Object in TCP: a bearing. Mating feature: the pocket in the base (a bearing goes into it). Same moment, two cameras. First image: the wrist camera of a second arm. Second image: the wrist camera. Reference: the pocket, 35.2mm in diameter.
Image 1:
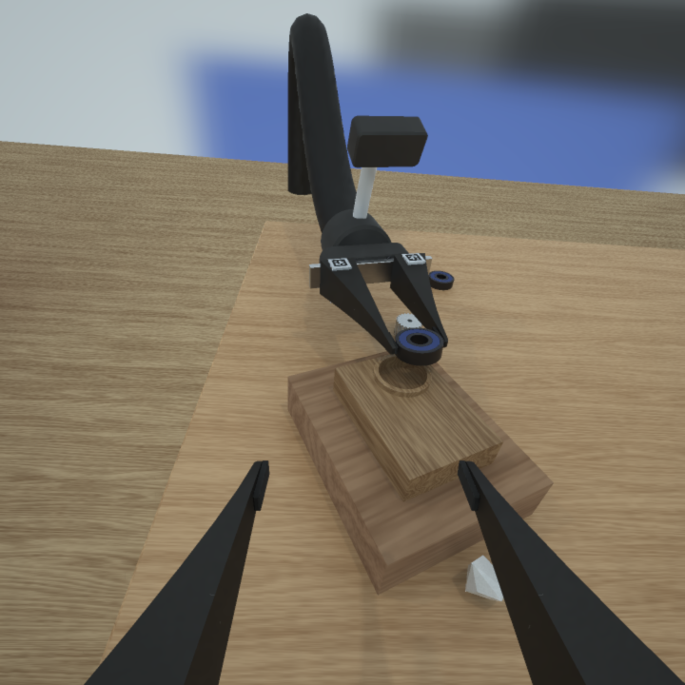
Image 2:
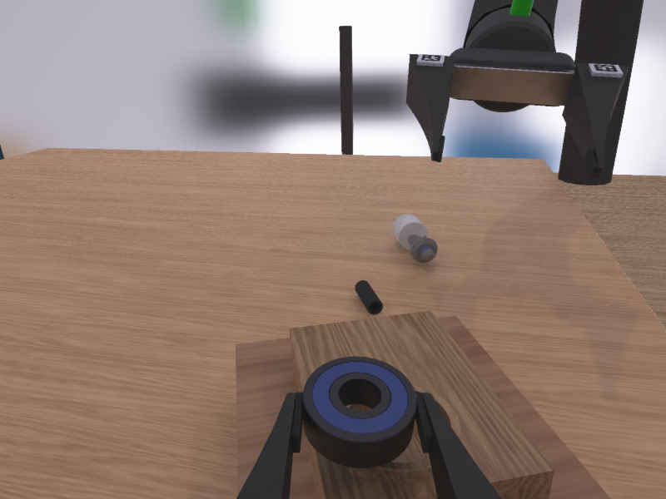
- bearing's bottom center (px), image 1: (417, 352)
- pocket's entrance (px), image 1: (402, 372)
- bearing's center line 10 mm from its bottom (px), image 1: (419, 340)
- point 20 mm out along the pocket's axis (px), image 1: (407, 350)
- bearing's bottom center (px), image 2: (357, 419)
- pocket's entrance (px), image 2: (397, 421)
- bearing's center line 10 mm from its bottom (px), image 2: (359, 396)
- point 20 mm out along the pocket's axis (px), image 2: (399, 372)
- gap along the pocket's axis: 9.2 mm
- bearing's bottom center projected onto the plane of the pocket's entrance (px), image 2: (358, 442)
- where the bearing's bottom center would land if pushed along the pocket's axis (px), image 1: (415, 361)
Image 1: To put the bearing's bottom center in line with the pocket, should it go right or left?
left
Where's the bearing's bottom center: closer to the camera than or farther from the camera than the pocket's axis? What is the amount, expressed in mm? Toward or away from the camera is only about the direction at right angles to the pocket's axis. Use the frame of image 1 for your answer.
farther, 14.8 mm
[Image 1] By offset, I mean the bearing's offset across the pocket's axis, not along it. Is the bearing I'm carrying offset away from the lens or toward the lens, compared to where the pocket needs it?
It's offset away from the lens.
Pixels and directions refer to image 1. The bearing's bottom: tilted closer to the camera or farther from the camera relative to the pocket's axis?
closer
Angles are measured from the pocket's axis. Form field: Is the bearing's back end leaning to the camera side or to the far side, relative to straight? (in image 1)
The back end leans 4° to the far side.
